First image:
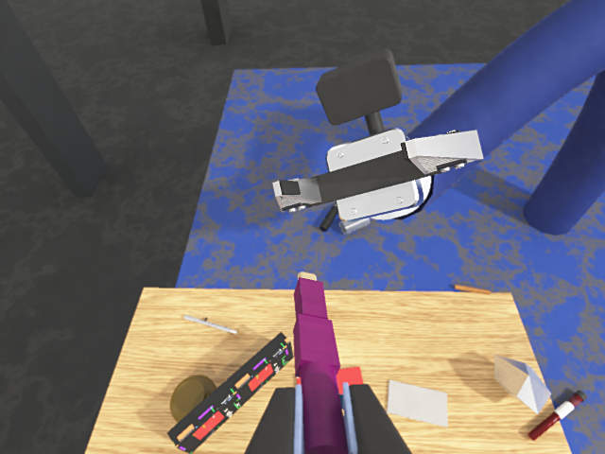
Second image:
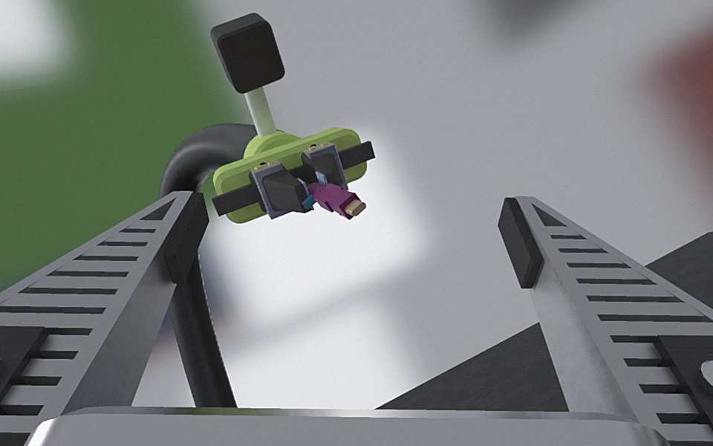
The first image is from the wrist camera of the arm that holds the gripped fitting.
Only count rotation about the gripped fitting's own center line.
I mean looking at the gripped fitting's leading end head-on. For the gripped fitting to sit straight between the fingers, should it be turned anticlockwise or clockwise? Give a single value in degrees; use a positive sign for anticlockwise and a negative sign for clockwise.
-19

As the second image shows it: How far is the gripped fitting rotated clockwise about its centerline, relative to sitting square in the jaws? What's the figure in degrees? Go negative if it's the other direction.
-19

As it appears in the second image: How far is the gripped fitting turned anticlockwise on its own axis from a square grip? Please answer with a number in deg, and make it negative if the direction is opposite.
19
